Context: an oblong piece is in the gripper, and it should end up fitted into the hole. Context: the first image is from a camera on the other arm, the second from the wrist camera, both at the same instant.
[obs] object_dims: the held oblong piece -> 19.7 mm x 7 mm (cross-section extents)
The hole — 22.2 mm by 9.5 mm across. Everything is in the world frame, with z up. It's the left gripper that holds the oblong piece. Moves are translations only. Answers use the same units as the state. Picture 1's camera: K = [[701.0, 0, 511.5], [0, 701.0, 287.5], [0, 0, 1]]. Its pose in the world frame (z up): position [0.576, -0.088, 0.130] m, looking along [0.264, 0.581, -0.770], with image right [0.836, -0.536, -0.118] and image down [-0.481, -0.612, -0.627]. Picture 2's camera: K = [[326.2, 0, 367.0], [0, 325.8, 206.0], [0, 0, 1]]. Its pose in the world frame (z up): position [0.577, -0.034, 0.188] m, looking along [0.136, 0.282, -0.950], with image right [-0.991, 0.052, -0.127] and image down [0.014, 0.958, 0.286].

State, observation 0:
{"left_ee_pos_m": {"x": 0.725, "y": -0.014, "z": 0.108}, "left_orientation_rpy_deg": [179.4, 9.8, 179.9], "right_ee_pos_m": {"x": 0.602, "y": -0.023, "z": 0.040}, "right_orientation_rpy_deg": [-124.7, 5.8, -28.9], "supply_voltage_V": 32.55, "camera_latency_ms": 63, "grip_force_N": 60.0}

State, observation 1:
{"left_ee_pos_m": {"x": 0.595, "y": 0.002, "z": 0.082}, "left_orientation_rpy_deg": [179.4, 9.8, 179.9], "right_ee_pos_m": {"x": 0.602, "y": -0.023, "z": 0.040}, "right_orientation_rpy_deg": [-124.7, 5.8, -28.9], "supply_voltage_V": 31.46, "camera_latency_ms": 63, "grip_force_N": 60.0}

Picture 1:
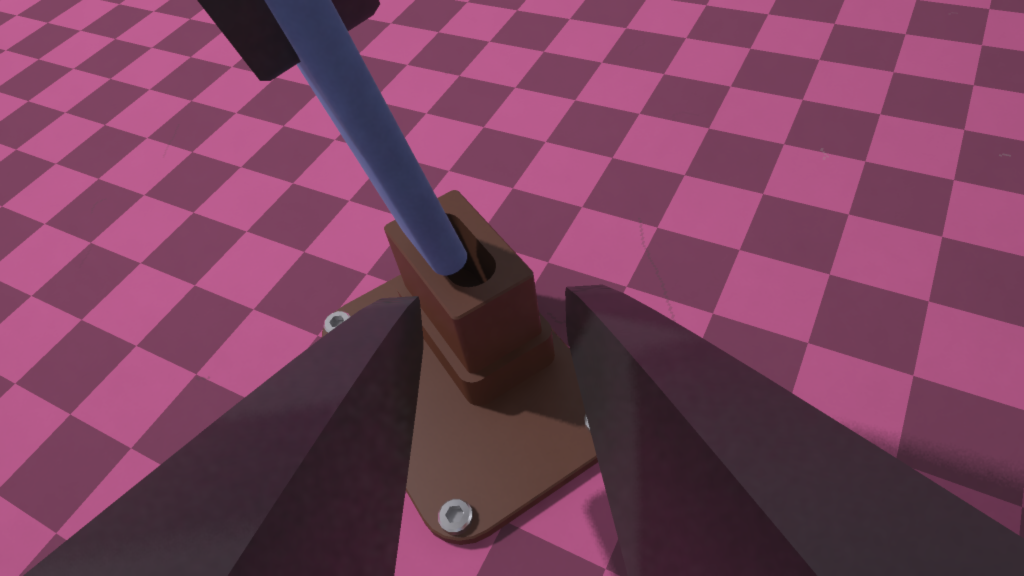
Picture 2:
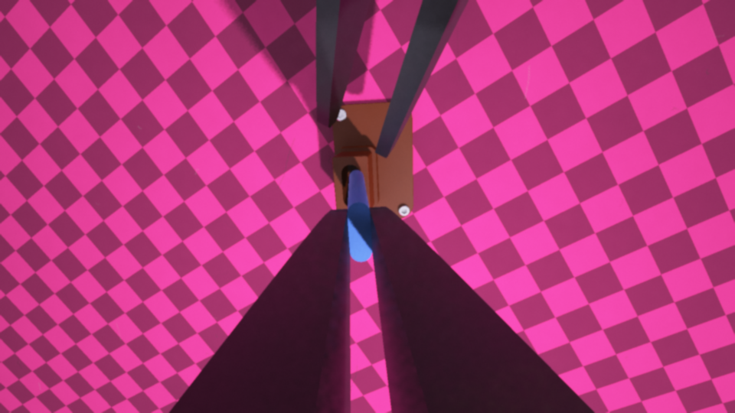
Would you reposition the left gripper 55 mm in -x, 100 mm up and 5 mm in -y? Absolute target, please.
{"x": 0.540, "y": -0.003, "z": 0.182}
